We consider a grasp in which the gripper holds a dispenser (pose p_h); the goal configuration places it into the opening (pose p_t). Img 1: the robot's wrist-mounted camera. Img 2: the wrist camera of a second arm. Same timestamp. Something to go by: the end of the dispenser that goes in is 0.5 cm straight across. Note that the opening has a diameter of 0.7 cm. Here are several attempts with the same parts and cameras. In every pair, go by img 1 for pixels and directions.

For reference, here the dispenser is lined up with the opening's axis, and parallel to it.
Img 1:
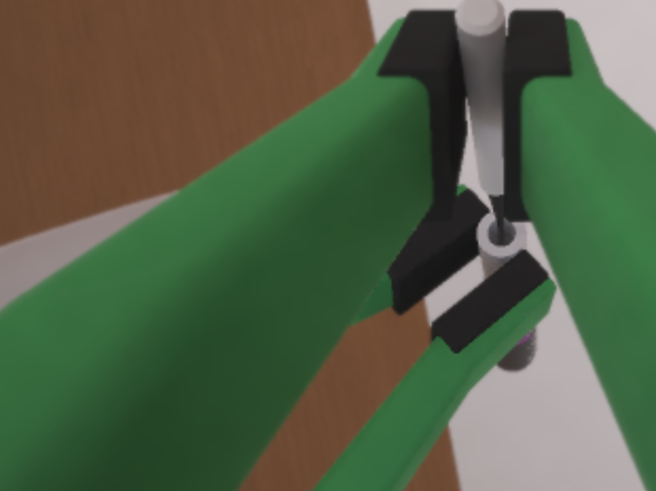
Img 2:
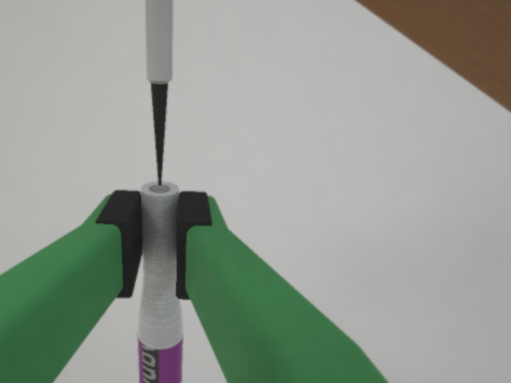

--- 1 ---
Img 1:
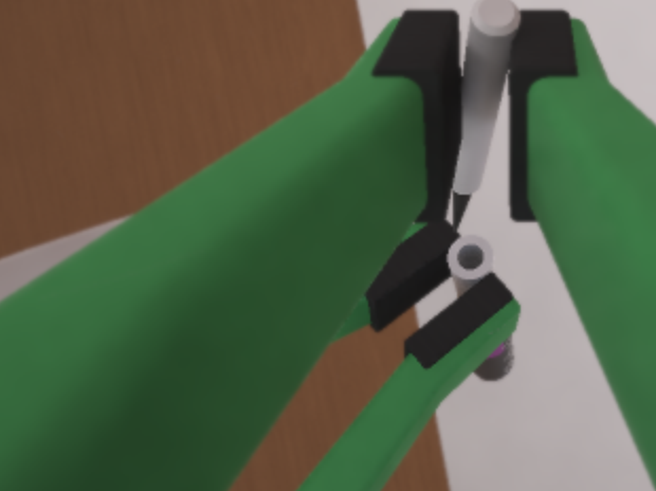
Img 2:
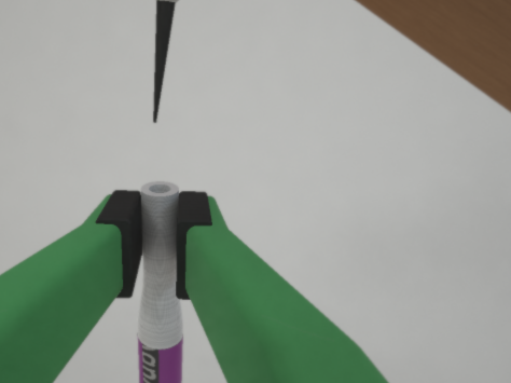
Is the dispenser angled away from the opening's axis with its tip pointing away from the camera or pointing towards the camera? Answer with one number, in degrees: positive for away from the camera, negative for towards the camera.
+2
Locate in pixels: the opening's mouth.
(470, 256)
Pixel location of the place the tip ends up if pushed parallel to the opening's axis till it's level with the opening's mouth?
(461, 258)

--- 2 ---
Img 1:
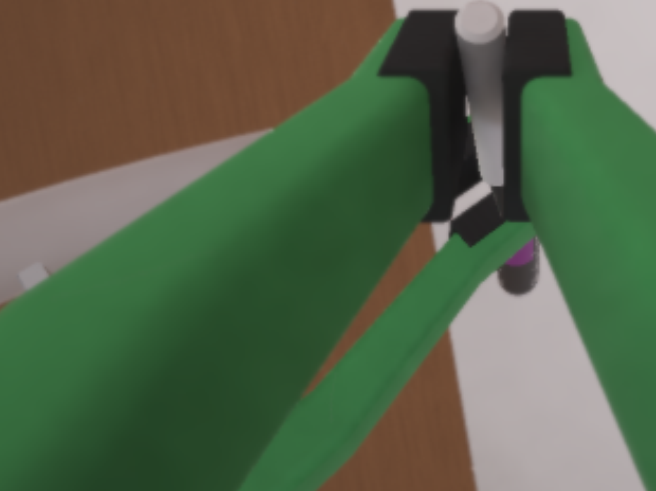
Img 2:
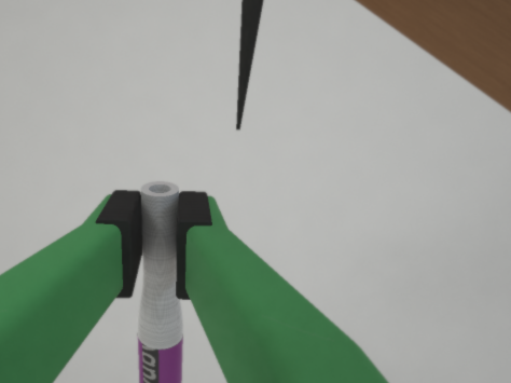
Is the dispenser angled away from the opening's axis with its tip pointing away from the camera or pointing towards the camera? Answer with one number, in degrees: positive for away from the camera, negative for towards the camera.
+2
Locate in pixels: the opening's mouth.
(510, 150)
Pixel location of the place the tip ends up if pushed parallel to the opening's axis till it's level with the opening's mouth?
(505, 246)

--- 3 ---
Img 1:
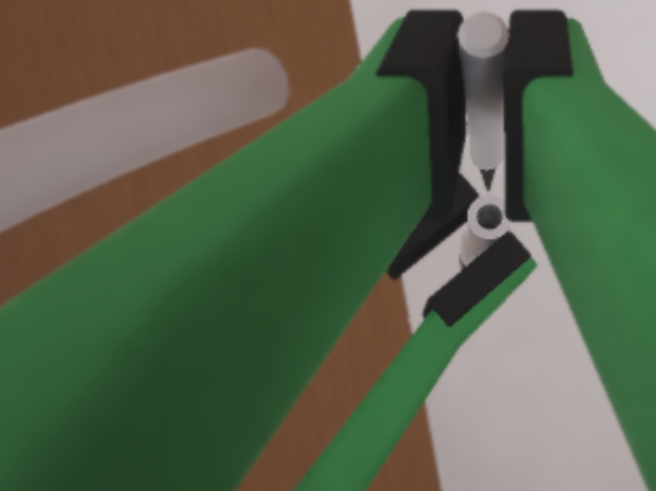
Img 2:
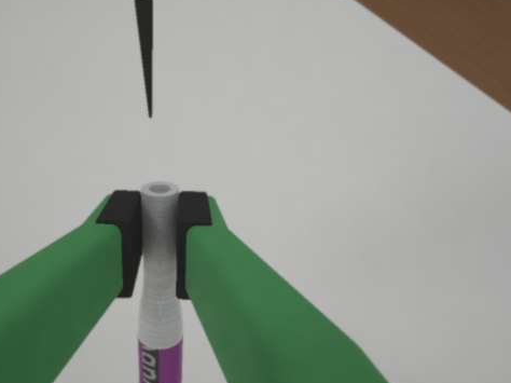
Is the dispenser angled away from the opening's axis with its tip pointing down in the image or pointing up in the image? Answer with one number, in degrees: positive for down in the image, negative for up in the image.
+2
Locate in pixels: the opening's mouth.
(489, 216)
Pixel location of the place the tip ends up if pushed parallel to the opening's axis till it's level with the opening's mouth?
(486, 206)
